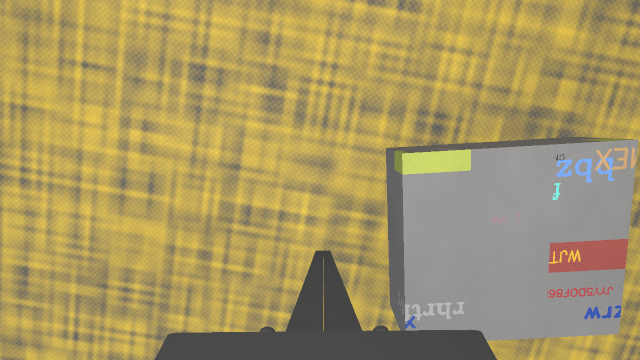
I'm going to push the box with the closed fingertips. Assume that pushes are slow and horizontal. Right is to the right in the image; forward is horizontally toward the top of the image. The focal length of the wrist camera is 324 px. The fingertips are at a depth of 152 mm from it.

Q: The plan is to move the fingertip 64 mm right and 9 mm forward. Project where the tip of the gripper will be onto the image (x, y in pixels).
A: (462, 237)

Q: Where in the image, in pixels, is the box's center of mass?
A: (494, 234)

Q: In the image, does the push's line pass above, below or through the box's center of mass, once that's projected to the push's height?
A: Through it

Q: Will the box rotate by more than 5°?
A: No

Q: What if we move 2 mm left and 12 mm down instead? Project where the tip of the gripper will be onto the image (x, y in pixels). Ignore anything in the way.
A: (319, 245)

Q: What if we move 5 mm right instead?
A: (334, 254)

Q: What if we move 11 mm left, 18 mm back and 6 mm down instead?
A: (300, 284)
